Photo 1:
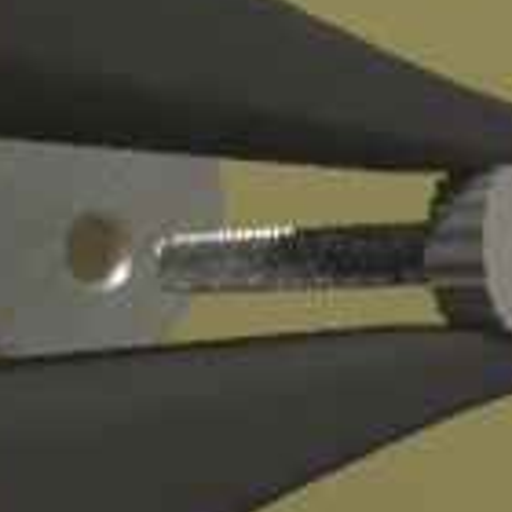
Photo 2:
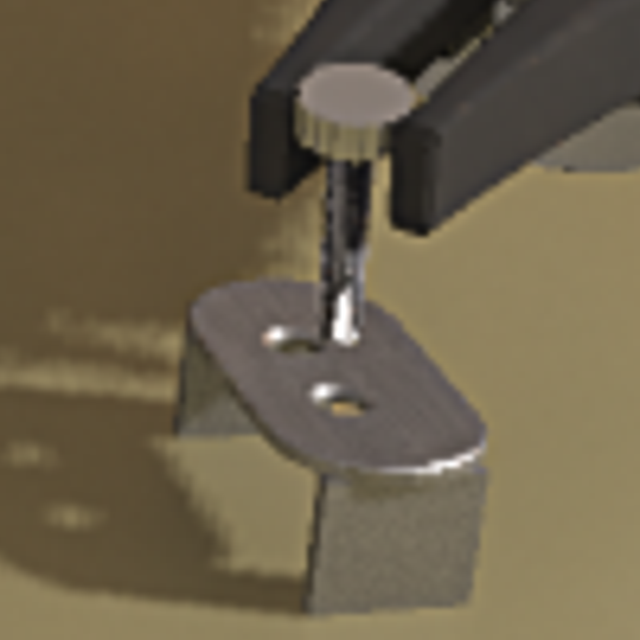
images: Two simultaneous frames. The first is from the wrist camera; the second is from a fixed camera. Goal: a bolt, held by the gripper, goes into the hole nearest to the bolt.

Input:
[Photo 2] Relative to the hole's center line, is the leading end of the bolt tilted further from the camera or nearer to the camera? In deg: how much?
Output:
11.4° further
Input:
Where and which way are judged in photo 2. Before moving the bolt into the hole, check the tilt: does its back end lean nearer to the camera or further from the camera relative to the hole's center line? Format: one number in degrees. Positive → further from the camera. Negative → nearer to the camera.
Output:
-11.4
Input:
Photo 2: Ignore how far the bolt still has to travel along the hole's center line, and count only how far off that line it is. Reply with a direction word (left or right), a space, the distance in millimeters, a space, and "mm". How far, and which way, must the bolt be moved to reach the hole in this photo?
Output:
right 1.8 mm
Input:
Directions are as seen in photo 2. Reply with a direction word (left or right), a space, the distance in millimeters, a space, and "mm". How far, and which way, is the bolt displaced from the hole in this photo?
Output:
left 1.8 mm
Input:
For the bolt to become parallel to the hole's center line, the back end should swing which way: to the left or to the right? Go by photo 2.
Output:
Right
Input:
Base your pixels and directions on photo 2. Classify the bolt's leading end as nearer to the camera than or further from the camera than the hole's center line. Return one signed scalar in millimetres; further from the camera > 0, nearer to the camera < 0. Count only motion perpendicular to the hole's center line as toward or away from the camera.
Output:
-0.4
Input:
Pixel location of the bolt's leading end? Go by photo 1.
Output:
[171, 264]
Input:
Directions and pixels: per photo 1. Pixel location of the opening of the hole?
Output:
[99, 250]
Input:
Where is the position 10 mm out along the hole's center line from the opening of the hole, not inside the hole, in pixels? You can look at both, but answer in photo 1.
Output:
[166, 249]
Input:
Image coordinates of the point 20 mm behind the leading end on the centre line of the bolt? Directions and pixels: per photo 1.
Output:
[354, 256]
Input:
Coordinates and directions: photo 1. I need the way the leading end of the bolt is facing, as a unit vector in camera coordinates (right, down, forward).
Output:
[-0.92, 0.04, 0.40]
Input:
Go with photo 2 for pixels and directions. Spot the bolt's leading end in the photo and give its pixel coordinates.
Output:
[337, 331]
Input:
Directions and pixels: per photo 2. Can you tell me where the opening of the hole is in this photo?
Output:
[342, 399]
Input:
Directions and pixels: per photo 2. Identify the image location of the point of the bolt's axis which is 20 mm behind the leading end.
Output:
[347, 201]
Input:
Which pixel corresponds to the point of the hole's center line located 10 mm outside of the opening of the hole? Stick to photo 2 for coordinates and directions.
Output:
[351, 329]
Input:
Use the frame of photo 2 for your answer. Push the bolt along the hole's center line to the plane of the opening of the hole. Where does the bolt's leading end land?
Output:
[328, 399]
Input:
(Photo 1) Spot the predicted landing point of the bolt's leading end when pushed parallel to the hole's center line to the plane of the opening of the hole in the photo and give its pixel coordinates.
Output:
[107, 265]
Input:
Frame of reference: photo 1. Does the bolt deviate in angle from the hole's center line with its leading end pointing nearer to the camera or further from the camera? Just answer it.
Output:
Nearer
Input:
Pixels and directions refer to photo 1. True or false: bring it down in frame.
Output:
False
